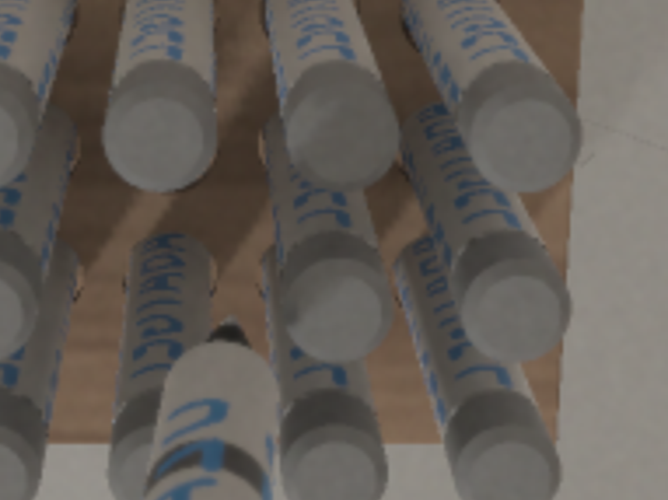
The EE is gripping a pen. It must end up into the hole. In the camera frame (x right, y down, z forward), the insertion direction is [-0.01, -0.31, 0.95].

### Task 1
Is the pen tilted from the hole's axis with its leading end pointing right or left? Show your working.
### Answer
Leading end at (231, 320)
20 mm back along its center line: (218, 422)
If it were straight, that would be at (235, 416)
The difference has a component of 17.5 px left
At about 14.41 px/mm, that's 17.5 / 14.41 = 1.2 mm
Its back end leans asin(1.2 / 20) = 3° that way, so its leading end points right
Answer: Right
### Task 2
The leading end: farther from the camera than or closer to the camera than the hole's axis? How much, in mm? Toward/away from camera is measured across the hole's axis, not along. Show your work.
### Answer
Leading end at (231, 320), hole at (169, 147)
Gap along the axis ≈ 40.4 mm
Pushed straight in, it lands at (225, 181)
Its miss has a component of 34.2 px farther from the camera
Scale that way ≈ 9.93 px/mm
Offset = 34.2 / 9.93 = 3.4 mm
Answer: Farther, 3.4 mm
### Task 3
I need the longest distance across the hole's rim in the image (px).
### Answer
98 px
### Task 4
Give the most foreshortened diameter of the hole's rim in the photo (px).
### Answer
94 px
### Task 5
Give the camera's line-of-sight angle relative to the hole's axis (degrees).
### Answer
15°
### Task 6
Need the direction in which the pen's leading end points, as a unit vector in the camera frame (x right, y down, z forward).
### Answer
[0.05, -0.33, 0.94]
